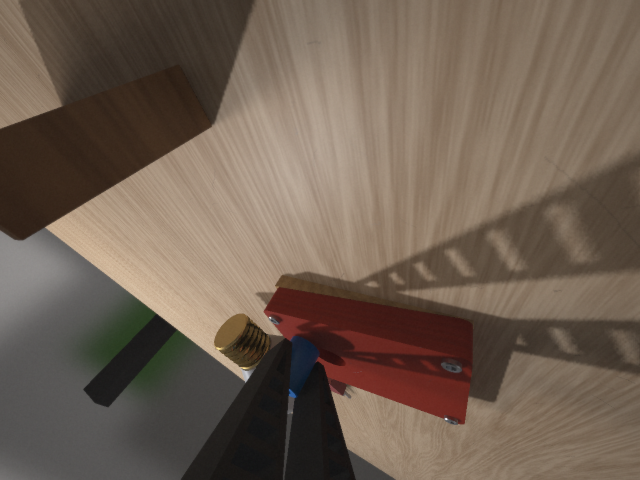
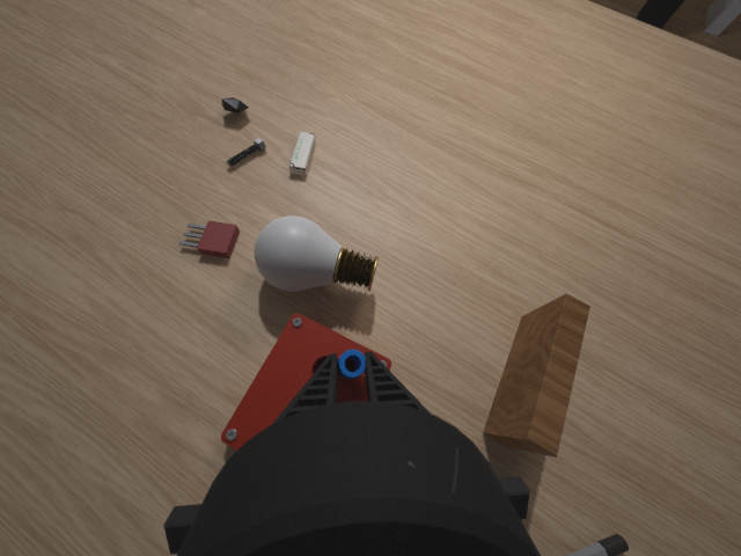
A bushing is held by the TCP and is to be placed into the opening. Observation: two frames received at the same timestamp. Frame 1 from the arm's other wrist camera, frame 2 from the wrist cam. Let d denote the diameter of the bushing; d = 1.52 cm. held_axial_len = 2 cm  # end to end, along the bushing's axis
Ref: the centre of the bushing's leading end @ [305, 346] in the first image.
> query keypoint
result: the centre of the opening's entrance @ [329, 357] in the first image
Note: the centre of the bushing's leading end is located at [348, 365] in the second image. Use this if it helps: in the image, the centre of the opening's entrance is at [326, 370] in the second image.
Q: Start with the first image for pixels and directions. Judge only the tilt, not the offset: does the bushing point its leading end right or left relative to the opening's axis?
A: right

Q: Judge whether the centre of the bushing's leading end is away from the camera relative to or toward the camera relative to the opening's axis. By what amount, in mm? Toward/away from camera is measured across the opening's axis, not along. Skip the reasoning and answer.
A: toward, 6.2 mm

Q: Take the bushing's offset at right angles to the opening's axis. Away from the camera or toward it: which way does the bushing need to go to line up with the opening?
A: away

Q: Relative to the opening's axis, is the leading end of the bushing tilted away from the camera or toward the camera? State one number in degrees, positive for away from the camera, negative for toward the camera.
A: 4

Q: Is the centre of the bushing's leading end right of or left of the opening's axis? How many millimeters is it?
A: left, 12.3 mm

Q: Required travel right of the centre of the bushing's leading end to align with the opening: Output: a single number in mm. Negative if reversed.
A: 12.3
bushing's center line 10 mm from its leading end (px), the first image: [294, 365]
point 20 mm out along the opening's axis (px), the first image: [312, 401]
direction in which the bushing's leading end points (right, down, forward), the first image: [0.47, -0.60, 0.64]
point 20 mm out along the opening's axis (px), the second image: [323, 368]
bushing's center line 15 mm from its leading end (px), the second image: [351, 364]
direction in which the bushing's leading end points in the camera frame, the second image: [-0.19, 0.35, 0.92]
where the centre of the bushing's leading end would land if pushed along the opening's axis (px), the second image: [348, 366]
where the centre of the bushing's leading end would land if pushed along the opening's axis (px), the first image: [307, 342]

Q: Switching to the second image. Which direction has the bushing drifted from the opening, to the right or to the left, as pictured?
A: It has drifted to the right.

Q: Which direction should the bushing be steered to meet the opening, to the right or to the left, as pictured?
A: It should be steered to the left.
